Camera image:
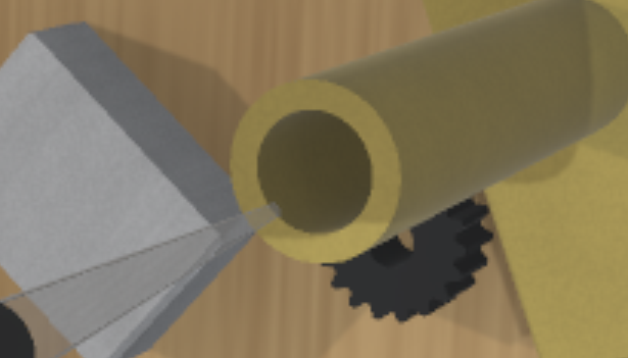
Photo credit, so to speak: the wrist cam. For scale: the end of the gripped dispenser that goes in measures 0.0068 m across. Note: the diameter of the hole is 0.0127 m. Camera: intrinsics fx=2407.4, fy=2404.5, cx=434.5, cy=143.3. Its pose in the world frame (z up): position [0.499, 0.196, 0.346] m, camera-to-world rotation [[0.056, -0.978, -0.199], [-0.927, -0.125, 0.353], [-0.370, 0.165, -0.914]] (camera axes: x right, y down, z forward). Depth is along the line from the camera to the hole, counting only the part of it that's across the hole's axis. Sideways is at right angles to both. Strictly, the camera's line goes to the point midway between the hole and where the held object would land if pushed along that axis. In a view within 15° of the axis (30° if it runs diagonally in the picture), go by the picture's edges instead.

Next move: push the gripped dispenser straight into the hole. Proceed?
Yes. It's lined up and straight, so slide it straight in.
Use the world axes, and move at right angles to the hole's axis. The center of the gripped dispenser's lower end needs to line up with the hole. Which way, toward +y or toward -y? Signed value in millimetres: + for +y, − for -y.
+0.8
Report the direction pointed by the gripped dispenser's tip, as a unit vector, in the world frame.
[0.03, -0.01, -1.00]
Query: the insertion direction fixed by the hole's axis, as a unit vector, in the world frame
[0.00, 0.00, -1.00]
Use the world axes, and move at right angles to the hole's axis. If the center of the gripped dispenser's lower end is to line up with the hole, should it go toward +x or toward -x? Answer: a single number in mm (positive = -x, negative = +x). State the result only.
-1.7
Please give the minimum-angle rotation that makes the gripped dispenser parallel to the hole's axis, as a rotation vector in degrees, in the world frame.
[1, 2, 0]
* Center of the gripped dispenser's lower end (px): (274, 210)
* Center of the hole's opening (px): (314, 172)
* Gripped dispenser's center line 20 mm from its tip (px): (173, 259)
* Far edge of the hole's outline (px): (262, 194)
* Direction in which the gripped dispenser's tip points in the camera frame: [0.39, -0.19, 0.90]
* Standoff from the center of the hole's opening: 10.7 mm
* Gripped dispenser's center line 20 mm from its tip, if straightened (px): (176, 253)
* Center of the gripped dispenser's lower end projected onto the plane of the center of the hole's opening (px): (320, 190)
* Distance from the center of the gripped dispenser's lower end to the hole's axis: 1.9 mm
